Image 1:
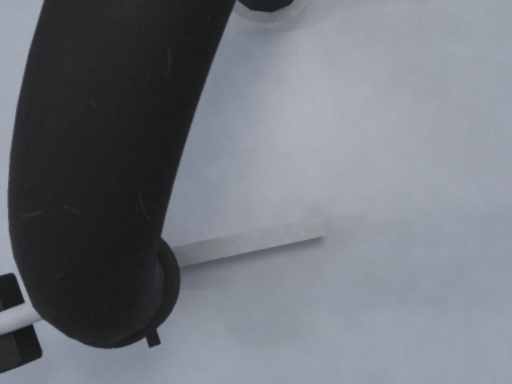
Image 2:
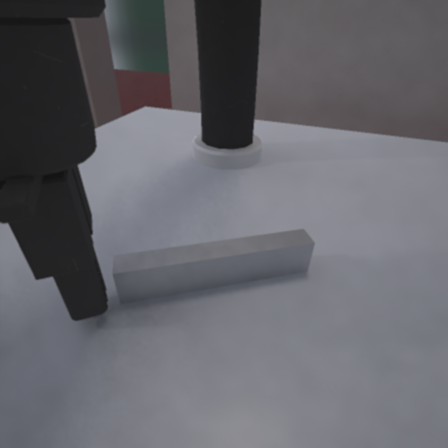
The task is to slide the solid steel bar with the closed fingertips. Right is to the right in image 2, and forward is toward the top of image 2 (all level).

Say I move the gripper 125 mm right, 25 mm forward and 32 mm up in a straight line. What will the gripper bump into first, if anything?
The solid steel bar
